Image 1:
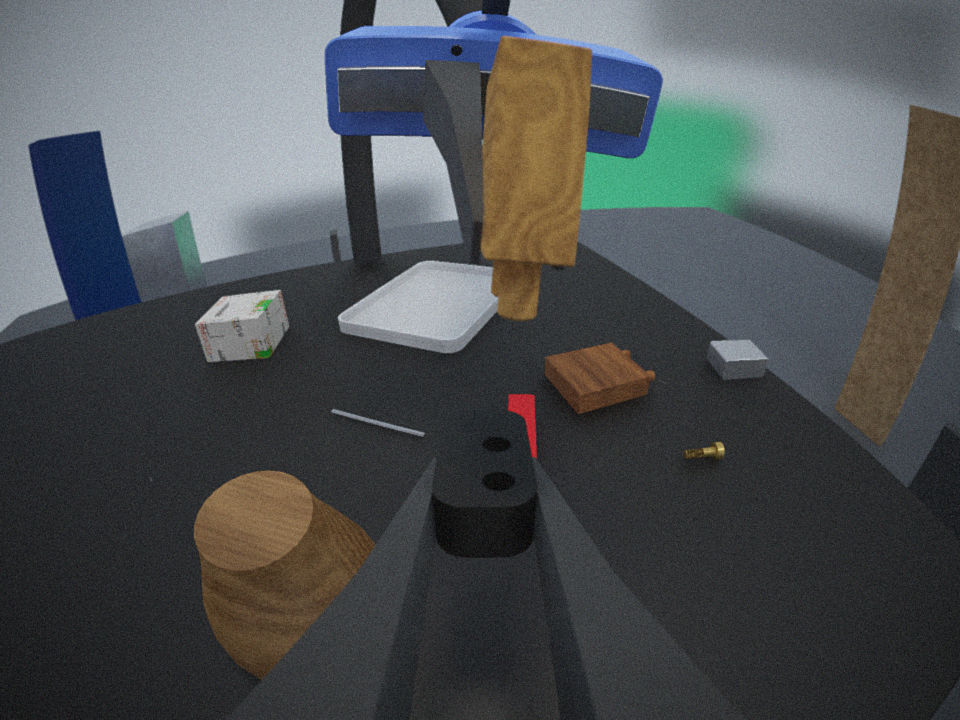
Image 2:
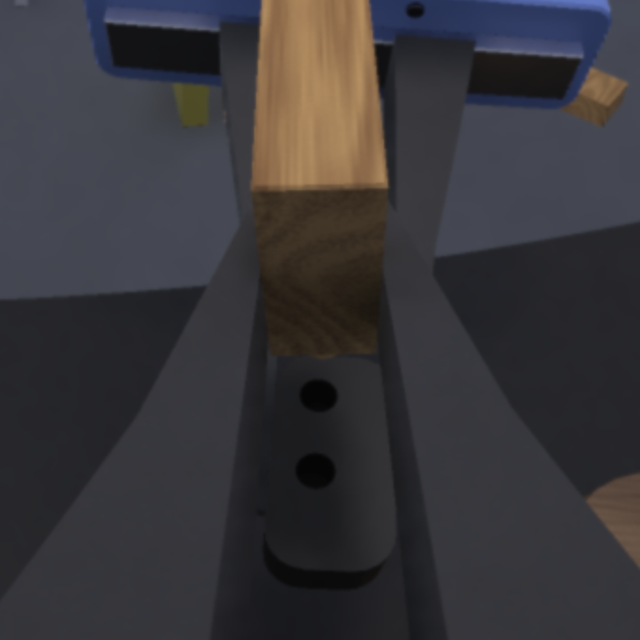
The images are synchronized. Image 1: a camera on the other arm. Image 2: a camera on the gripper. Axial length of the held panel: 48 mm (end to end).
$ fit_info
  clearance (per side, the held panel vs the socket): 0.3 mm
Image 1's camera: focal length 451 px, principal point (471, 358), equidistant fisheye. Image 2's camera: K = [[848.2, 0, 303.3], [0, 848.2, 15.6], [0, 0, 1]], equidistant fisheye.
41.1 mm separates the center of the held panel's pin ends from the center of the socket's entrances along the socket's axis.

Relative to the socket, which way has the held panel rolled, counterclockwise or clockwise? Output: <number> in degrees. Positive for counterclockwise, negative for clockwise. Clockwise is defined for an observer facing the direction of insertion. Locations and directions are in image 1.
3
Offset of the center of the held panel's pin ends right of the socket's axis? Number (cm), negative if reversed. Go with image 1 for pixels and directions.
0.3
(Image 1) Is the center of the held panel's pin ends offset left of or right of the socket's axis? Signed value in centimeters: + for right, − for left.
0.3
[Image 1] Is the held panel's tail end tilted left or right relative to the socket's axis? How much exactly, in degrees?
Right, 5 deg
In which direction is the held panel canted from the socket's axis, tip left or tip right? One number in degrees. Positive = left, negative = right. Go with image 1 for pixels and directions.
5
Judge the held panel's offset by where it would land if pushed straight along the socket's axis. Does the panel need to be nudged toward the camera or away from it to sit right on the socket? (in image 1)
Away from it
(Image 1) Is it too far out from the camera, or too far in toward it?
Too far in toward the camera, 6 mm.
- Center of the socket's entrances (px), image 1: (497, 461)
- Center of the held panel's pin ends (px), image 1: (511, 305)
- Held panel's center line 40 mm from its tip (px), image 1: (527, 105)
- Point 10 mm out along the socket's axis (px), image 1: (497, 426)
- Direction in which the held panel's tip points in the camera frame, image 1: [-0.07, 0.93, 0.35]
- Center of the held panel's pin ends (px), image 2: (322, 296)
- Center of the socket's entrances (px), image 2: (317, 432)
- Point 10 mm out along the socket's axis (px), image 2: (321, 411)
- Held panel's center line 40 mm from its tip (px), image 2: (318, 122)
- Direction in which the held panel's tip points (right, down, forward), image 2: [0.03, 0.79, 0.61]
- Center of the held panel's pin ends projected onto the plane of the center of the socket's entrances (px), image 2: (306, 404)
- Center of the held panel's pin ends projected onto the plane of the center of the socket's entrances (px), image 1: (508, 475)
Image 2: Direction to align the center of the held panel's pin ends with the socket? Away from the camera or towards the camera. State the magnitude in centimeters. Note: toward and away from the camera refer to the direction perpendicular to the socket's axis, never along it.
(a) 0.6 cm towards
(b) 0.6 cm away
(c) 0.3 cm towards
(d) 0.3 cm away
a
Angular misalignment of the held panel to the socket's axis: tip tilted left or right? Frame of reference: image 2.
Right
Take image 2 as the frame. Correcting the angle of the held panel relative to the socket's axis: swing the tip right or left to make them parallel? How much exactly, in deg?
Left, 5 deg
